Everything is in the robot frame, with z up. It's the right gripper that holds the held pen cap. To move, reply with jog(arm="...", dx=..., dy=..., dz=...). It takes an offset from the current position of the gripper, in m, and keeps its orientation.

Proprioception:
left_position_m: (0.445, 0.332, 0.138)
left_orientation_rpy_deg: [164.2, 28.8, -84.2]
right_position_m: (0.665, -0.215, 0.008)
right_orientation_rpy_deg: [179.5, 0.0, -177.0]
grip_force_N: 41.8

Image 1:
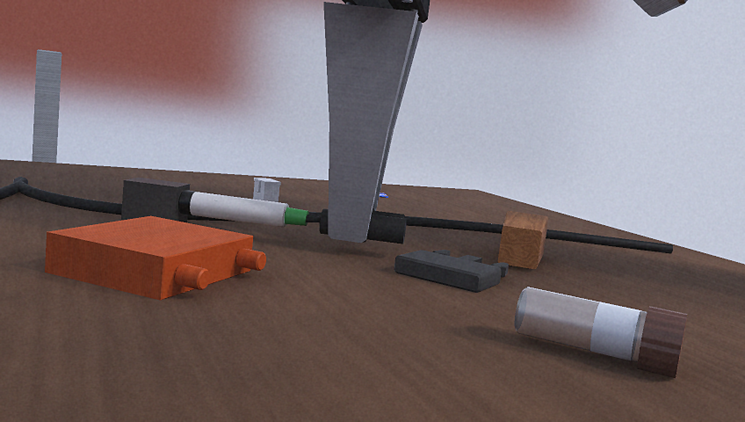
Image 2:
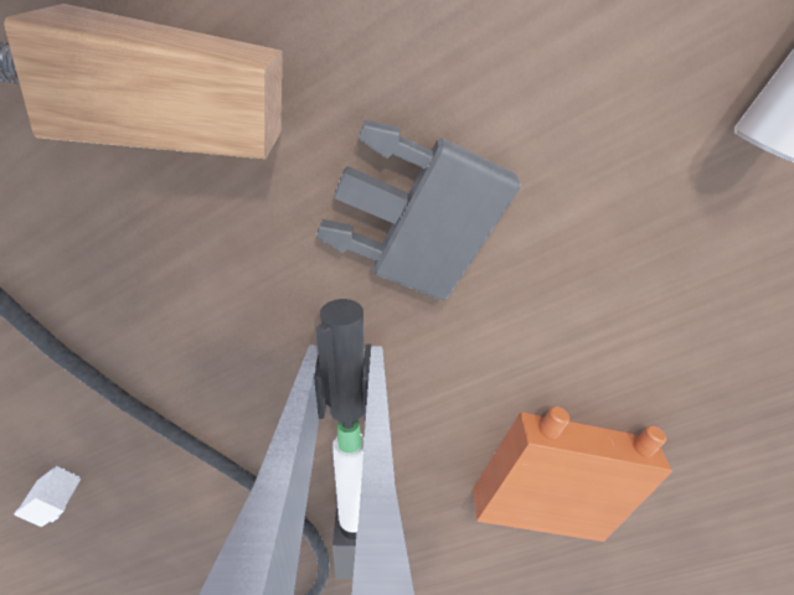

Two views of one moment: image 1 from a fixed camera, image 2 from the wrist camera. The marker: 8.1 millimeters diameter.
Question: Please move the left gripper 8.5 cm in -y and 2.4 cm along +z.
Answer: jog(arm="left", dx=0.000, dy=-0.085, dz=0.024)
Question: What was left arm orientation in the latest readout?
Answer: [164.2, 28.8, -84.2]
